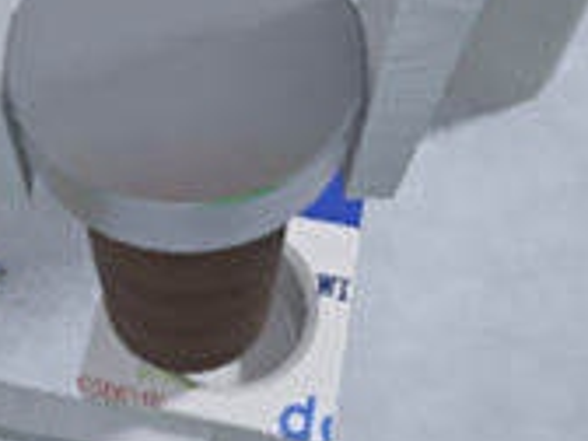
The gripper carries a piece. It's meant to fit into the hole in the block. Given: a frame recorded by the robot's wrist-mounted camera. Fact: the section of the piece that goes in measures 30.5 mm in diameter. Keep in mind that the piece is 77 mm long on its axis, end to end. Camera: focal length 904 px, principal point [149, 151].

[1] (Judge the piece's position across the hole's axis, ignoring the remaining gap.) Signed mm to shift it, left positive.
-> -7 mm

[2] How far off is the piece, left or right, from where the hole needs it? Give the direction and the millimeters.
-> 7 mm left

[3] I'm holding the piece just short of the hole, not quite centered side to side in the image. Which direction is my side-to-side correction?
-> Rightward.
